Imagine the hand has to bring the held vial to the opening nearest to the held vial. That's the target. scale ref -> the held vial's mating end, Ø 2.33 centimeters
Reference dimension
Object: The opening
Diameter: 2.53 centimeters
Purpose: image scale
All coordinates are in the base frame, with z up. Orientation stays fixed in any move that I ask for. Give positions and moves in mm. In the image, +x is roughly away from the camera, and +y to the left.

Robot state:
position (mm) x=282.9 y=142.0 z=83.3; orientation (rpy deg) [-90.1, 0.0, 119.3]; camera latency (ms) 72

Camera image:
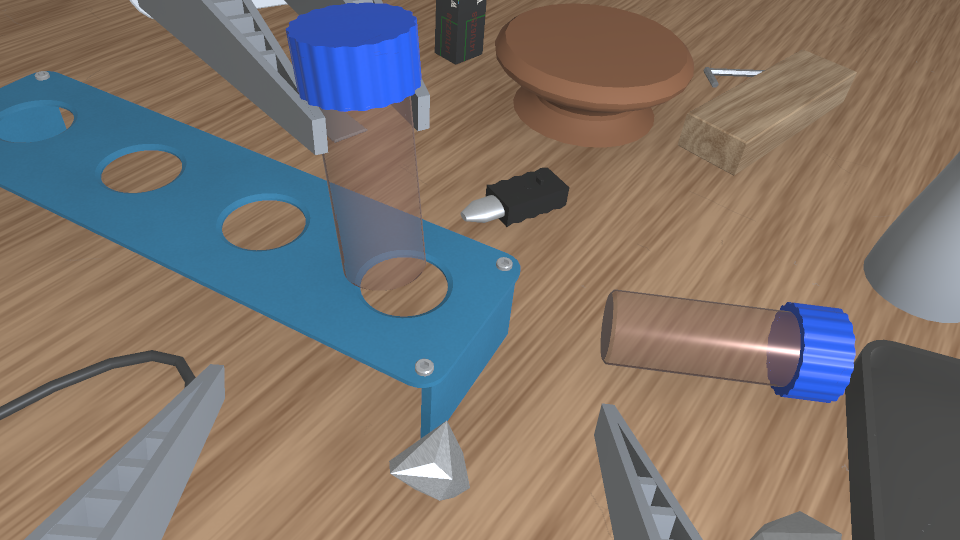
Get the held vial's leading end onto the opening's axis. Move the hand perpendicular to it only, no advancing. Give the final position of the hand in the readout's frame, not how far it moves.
x=282.9 y=136.6 z=83.3
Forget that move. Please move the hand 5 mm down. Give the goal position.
x=282.9 y=142.0 z=78.3
